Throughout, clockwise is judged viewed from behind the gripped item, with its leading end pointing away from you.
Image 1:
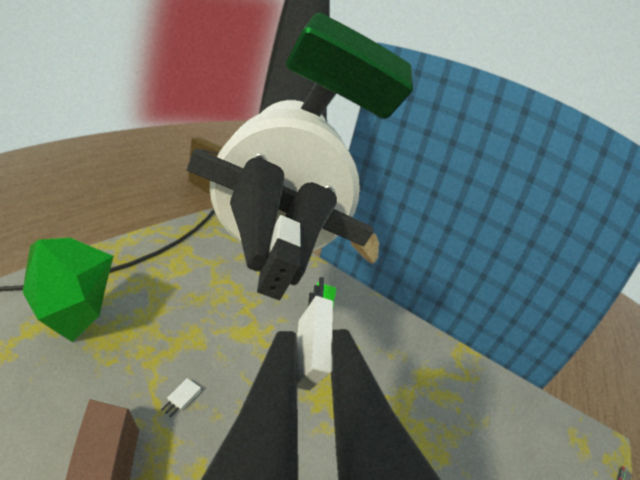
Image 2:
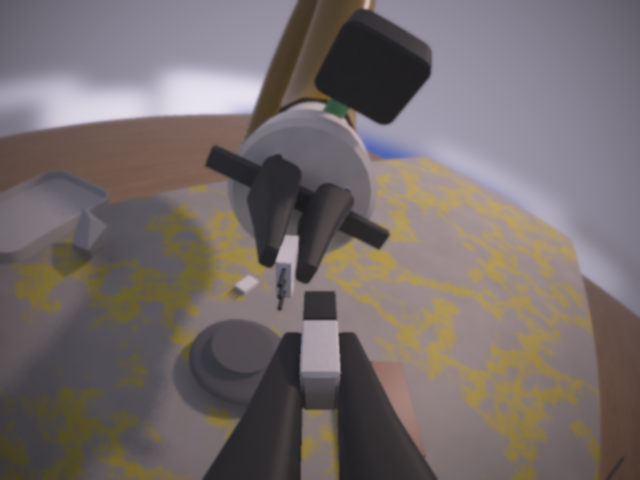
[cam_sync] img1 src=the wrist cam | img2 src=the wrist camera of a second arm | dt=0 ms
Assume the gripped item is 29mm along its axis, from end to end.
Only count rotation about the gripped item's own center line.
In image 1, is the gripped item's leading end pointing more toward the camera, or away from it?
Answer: away
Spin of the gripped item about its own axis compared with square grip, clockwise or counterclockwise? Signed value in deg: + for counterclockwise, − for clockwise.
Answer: -25
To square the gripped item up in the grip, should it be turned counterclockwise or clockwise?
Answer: counterclockwise
